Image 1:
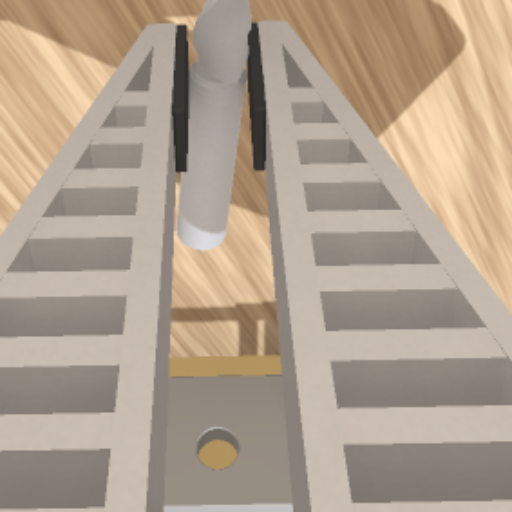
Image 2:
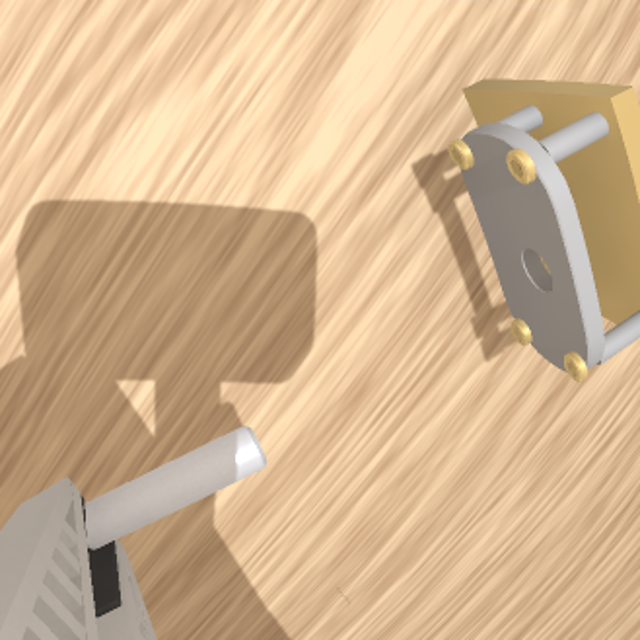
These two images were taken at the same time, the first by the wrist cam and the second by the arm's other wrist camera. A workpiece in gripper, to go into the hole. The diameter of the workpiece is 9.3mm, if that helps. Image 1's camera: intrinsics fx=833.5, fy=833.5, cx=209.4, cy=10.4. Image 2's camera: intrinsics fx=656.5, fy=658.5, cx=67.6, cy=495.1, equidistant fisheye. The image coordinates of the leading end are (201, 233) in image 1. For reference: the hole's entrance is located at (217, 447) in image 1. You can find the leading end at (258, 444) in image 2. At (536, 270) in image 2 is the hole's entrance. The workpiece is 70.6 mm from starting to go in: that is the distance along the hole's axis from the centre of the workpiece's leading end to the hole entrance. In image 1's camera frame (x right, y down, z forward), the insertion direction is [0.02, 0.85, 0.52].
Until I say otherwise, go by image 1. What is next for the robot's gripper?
Swing the workpiece's tail end 6 degrees left and 3 degrees away from the camera, pivoting on its leading end. Move the workpiece 1.8 mm right. Then guide it straight in.
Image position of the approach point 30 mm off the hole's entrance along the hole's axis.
(214, 367)
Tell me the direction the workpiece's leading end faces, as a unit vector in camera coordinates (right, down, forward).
[-0.08, 0.82, 0.56]
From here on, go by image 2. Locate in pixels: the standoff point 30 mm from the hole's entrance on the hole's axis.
(426, 336)
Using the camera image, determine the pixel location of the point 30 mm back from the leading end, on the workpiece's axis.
(123, 510)
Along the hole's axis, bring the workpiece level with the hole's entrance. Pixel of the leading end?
(539, 278)
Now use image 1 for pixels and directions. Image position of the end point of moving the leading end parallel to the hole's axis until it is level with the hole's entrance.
(209, 449)
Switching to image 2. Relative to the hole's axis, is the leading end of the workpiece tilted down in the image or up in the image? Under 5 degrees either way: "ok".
ok
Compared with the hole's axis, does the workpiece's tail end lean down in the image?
no
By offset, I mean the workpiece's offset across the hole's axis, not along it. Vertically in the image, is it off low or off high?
Low
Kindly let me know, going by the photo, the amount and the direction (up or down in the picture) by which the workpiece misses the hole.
Down, 1.7 mm
